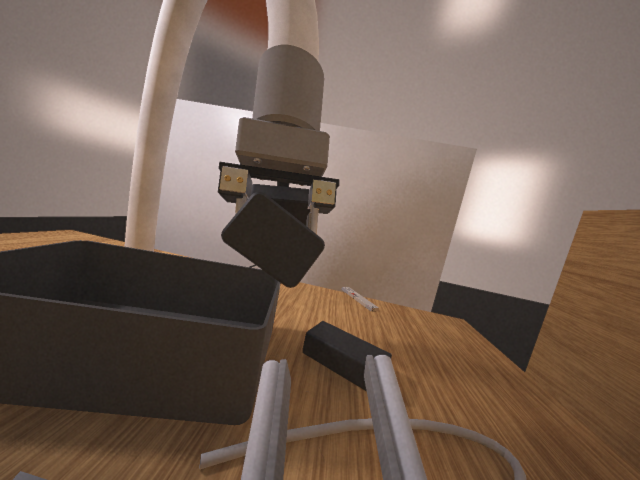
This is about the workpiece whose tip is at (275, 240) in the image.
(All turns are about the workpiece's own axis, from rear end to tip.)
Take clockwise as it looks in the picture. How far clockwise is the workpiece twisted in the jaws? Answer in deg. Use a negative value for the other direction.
32
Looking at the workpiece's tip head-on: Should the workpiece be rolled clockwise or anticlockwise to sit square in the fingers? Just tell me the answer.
anticlockwise
